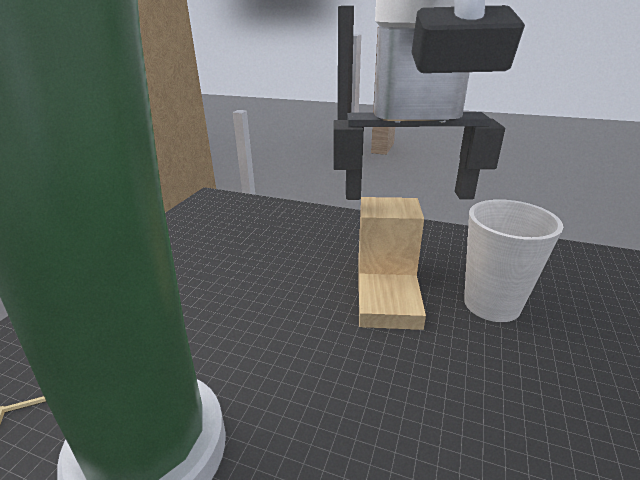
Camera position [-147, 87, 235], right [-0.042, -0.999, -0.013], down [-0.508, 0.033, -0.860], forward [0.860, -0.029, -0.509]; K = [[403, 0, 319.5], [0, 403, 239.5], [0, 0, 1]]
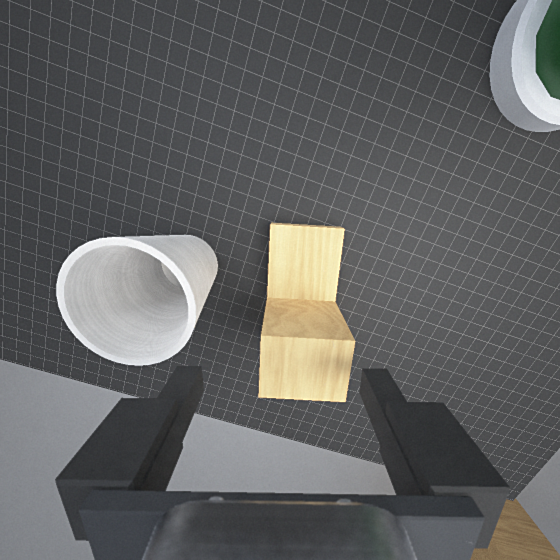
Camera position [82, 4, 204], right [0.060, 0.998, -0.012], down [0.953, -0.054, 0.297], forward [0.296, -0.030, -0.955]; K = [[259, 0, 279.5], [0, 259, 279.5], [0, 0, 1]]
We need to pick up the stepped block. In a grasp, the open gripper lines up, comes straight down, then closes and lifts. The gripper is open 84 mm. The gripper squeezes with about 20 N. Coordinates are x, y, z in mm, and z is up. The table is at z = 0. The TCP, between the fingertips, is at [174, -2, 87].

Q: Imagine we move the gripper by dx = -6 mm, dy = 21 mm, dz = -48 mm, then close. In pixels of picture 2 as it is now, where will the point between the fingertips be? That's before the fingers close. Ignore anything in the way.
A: [310, 324]

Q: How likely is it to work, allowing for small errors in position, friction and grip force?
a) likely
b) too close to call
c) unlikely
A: a

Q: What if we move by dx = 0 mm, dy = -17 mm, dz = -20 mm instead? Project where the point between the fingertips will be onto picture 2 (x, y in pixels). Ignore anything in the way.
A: [254, 357]

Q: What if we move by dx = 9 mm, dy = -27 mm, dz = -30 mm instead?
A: [242, 361]

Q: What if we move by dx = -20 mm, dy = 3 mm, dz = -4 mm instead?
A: [285, 341]

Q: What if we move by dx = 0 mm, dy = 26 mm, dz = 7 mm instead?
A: [331, 385]
